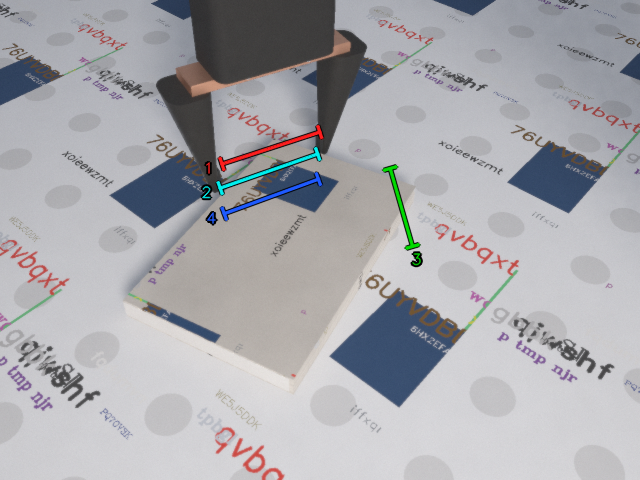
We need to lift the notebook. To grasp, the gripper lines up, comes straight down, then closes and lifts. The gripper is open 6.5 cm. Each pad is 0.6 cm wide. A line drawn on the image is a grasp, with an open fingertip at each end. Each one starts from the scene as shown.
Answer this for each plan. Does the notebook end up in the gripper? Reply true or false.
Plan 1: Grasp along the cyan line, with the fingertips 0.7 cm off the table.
false
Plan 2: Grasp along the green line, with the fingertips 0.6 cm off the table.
false
